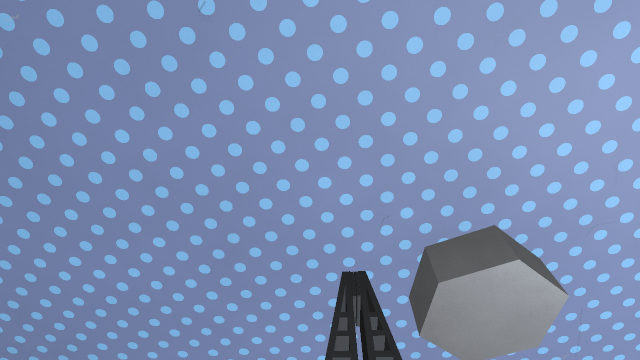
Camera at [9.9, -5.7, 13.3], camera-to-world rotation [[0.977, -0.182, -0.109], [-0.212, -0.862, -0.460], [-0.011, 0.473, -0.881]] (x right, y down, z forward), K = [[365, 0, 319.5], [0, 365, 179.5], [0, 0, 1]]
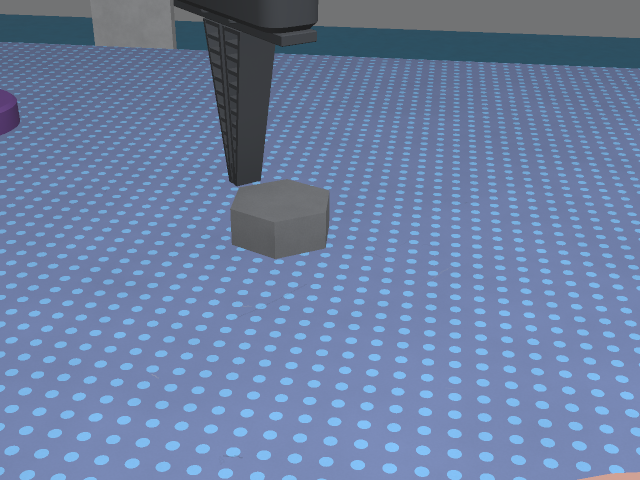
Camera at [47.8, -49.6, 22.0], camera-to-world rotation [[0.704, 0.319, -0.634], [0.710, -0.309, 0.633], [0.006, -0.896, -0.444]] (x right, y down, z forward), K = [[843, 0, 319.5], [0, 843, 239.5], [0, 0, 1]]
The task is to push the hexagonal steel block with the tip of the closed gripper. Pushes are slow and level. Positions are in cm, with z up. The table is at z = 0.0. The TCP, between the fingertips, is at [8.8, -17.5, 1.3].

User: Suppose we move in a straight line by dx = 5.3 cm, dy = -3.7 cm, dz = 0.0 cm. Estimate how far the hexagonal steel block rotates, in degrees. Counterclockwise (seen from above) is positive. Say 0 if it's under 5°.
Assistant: 33

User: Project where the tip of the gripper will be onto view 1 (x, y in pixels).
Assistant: [476, 326]

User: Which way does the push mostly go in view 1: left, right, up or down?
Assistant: right
